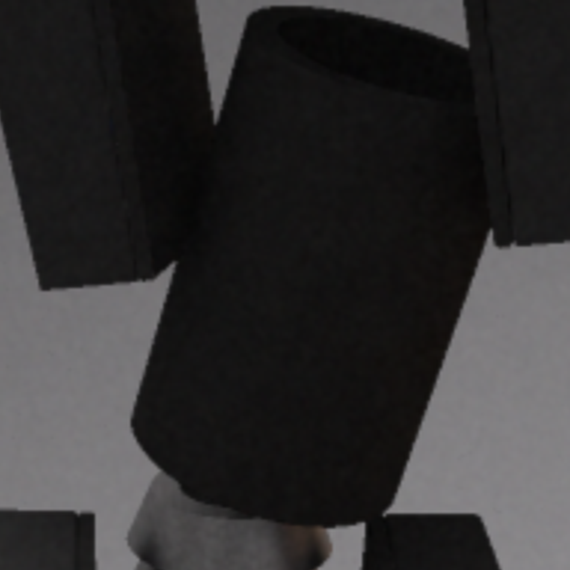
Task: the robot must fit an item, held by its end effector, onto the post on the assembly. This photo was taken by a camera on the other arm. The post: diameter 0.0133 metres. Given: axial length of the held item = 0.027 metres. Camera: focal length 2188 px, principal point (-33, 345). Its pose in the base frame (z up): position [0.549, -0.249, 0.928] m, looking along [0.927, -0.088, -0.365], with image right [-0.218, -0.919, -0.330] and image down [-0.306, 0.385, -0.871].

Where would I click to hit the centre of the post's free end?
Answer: (231, 488)

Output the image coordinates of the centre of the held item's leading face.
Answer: (261, 457)

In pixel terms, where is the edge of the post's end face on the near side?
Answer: (229, 518)

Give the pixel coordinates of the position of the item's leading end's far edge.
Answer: (266, 401)

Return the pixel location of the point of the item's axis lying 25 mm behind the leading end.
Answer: (379, 92)

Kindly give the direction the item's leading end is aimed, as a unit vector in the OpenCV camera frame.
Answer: [-0.22, 0.88, 0.41]

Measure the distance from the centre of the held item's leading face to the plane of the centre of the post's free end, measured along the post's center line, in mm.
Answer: 2 mm

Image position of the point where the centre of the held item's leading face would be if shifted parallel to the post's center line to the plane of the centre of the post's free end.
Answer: (260, 490)

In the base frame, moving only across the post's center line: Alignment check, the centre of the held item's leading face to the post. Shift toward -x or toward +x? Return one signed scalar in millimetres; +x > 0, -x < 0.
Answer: 1

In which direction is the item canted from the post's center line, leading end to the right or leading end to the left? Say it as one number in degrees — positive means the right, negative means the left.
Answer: -14

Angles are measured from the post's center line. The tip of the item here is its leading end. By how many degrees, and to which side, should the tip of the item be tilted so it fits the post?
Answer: 14° to the right

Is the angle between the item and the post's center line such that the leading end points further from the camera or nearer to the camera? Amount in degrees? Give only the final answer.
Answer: Further, 5 degrees

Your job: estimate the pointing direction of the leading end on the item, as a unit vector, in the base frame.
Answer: [0.16, 0.51, -0.85]

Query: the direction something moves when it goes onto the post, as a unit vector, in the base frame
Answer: [0.00, 0.34, -0.94]

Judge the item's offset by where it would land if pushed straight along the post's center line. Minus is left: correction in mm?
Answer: -2 mm

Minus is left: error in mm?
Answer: 2 mm
